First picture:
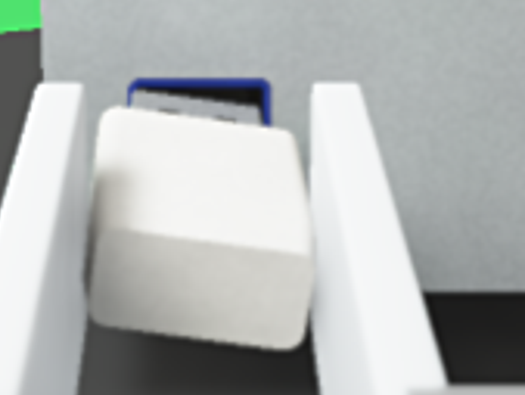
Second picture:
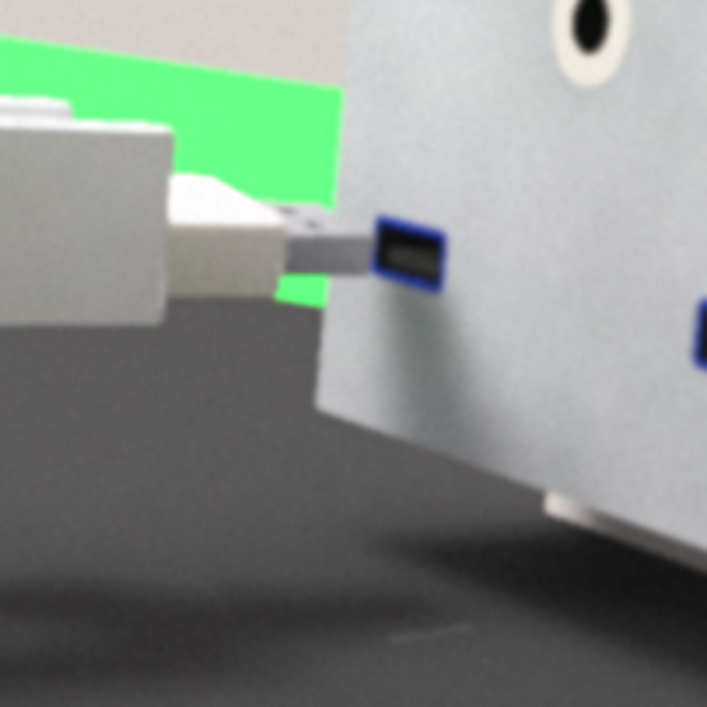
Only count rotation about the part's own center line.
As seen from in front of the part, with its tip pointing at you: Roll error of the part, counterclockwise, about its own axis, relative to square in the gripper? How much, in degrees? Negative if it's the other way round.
8.6
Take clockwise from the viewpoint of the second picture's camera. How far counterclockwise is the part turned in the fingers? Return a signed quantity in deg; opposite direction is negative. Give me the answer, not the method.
-8.6
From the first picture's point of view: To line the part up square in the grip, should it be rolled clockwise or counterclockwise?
Counterclockwise
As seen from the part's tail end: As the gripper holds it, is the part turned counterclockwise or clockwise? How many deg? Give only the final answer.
8.6° clockwise
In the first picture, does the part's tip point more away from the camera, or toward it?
Away
